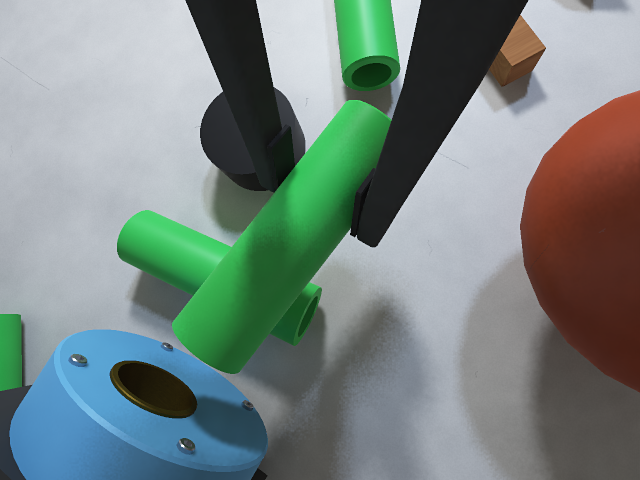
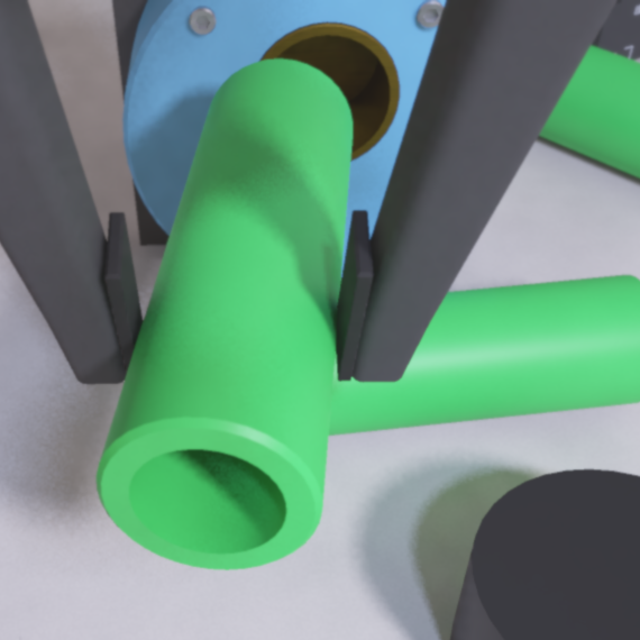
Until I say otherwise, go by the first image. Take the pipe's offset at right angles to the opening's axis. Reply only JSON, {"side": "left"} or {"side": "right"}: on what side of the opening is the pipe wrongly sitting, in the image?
{"side": "right"}
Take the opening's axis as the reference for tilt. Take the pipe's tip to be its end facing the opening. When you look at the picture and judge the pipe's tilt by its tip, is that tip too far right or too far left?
The tip is too far left.
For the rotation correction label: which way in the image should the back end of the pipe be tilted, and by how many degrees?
Left, 7°
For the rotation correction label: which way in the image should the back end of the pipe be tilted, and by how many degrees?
Left, 7°
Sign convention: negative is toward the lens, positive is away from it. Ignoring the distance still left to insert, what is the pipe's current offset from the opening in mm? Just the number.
-11
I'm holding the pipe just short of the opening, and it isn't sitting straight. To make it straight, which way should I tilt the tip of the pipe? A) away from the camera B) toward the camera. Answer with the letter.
B
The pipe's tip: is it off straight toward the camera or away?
Away, by 3°.
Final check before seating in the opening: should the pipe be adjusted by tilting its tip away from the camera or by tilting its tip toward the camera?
It should be adjusted by tilting its tip 3° toward the camera.
